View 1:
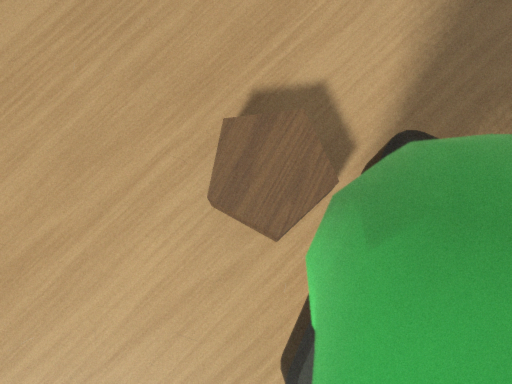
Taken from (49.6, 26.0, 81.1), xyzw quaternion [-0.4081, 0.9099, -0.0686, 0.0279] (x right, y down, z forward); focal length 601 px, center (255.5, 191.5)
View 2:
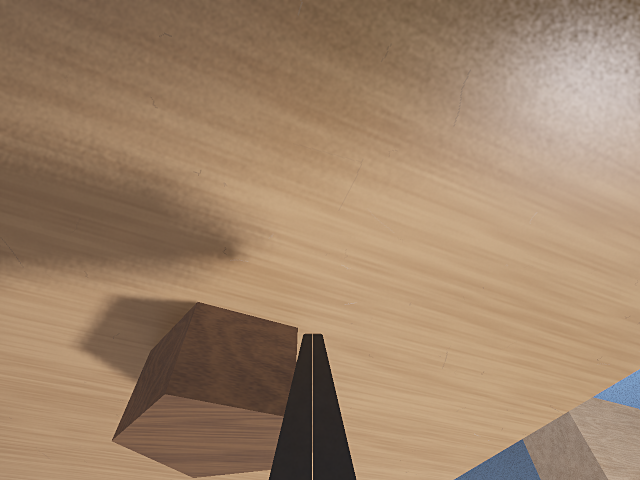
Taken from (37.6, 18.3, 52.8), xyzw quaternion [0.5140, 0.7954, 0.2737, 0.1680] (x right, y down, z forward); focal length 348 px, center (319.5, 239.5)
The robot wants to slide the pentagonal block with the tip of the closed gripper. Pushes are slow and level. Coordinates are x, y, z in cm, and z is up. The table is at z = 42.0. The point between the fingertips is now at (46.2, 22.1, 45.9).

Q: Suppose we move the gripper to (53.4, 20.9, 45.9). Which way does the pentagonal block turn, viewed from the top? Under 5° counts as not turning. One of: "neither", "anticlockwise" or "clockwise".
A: neither

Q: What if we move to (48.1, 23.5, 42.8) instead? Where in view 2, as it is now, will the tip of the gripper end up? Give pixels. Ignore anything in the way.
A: (325, 313)
